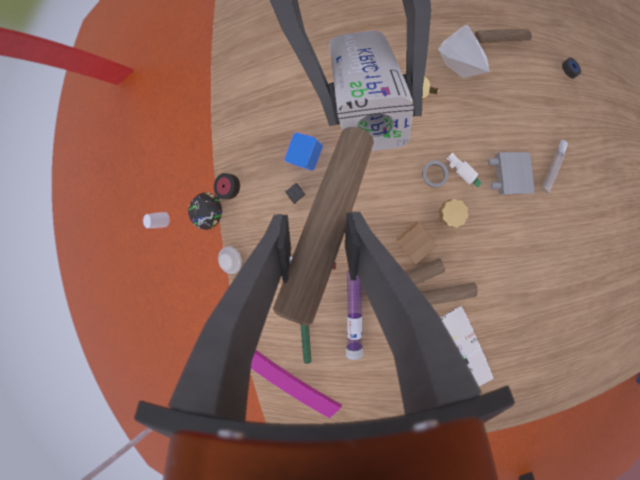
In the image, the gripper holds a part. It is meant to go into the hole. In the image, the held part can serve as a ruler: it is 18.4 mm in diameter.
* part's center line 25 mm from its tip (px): (344, 173)

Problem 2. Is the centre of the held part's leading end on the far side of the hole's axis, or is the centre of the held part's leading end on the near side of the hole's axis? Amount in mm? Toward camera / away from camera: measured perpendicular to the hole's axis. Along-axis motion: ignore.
far side, 0.7 mm

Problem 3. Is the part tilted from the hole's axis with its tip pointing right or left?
right
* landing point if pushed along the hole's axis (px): (357, 132)
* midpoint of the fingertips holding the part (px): (317, 230)
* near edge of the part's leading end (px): (356, 126)
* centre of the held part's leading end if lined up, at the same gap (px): (377, 132)
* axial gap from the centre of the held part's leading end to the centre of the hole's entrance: 3.0 mm
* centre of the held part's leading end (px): (357, 136)
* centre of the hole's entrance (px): (376, 128)
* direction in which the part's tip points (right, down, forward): [0.34, -0.91, 0.24]
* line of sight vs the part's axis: 51.9°
